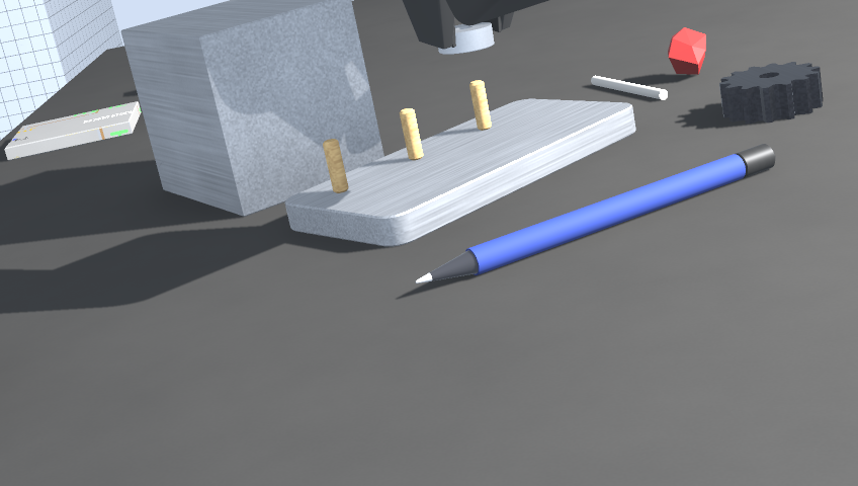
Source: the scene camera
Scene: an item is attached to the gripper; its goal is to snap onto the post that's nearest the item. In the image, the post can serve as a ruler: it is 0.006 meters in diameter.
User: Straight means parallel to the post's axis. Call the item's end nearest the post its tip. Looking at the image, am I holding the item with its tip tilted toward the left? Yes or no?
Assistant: Yes

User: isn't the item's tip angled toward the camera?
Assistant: yes

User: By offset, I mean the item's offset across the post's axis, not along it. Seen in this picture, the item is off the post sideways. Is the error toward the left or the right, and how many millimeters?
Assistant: Toward the left, 1.3 mm

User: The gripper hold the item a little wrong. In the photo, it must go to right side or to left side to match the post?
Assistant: Right side

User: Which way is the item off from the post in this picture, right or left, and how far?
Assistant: Left, 1.3 mm
